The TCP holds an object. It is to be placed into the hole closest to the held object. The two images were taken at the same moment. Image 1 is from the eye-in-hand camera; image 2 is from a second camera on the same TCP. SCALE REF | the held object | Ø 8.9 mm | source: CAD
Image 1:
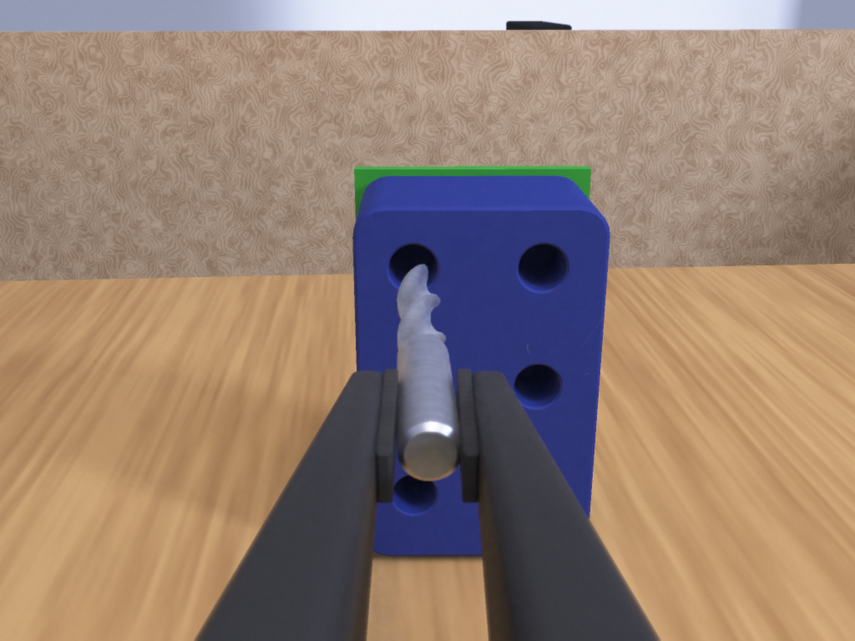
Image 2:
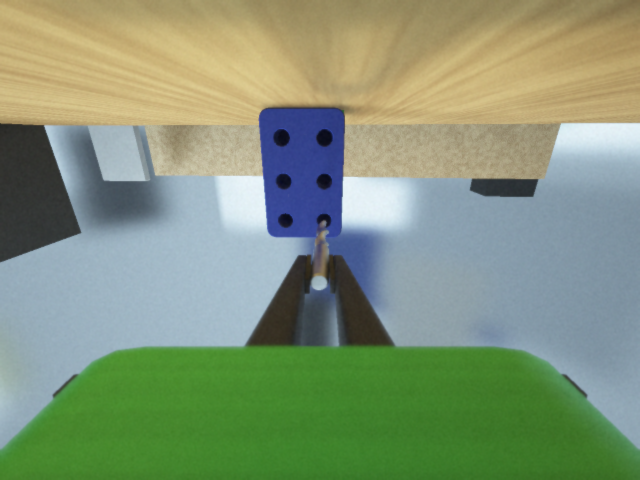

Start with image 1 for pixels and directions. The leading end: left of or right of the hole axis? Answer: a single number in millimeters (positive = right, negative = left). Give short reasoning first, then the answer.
Leading end at (417, 282), hole at (413, 268)
Gap along the axis ≈ 11.7 mm
Pushed straight in, it lands at (417, 267)
Its miss has a component of 4.2 px right
Scale that way ≈ 4.33 px/mm
Offset = 4.2 / 4.33 = 1.0 mm
Answer: 1.0
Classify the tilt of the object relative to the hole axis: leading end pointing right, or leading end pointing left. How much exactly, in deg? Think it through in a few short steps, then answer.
Leading end at (417, 282)
50 mm back along its center line: (423, 369)
If it were straight, that would be at (417, 374)
The difference has a component of 6.4 px right
At about 6.04 px/mm, that's 6.4 / 6.04 = 1.1 mm
Its rear end leans asin(1.1 / 50) = 1° that way, so its leading end points left
Answer: 1° left
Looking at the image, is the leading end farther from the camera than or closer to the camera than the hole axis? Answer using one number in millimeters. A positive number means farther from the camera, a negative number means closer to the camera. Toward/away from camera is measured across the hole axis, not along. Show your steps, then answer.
Image 1: leading end at (417, 282), hole at (413, 268)
Image 2: leading end at (323, 225), hole at (324, 220)
Let g be the gap along the axis, d the offset away from image 1's camera, and s the offset to the right in image 1
s ≈ 1.0 mm
In image 1 it looks 3.0 mm out along the axis: 0.29 g + 0.96 d - 0.01 s = 3.0
In image 2 it looks 3.7 mm out along the axis: 0.29 g - 0.96 d - 0.03 s = 3.7
Solving: g = 11.6 mm, d = -0.4 mm
Answer: -0.4
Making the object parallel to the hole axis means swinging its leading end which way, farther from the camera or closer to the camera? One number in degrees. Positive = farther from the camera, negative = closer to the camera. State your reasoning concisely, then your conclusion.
Leading end at (417, 282)
50 mm back along its center line: (423, 369)
If it were straight, that would be at (417, 374)
The difference has a component of 4.5 px closer to the camera
At about 5.55 px/mm, that's 4.5 / 5.55 = 0.8 mm
Its rear end leans asin(0.8 / 50) = 1° that way, so its leading end points farther from the camera
Answer: -1
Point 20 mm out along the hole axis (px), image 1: (412, 296)
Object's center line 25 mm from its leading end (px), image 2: (322, 238)
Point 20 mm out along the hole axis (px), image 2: (324, 228)
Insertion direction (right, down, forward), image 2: [0.01, -0.36, 0.93]
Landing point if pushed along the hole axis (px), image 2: (323, 220)
